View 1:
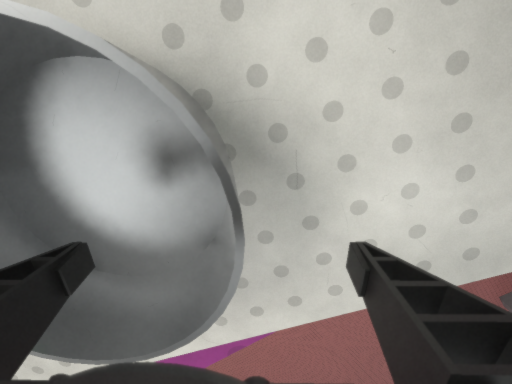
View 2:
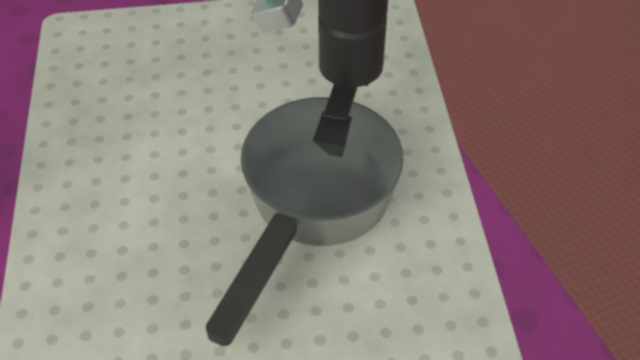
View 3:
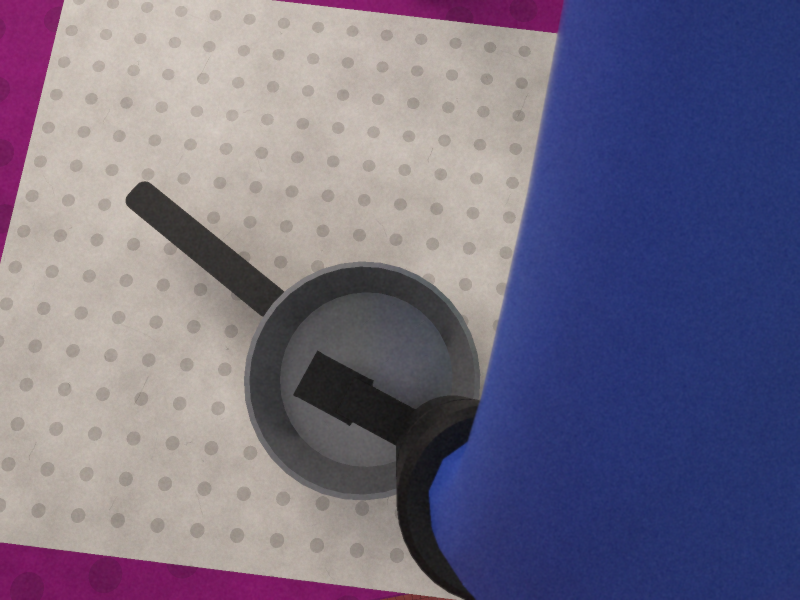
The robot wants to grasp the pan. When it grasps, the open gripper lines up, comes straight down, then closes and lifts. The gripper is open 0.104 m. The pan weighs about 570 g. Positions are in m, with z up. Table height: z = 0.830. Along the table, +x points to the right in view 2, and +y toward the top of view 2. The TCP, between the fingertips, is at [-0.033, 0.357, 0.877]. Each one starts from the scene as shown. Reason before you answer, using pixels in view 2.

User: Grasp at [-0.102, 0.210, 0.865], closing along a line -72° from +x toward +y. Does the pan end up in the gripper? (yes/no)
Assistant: Open fingertips: [258, 199] and [290, 293]
Their height above the table: 0.035 m
Way in: a finger hits the pan at [250, 187].
Answer: no

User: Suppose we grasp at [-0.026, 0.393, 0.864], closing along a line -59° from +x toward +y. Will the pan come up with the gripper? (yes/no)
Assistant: Open fingertips: [327, 64] and [383, 127]
Their height above the table: 0.034 m
Way in: a finger hits the pan at [381, 117].
Answer: no
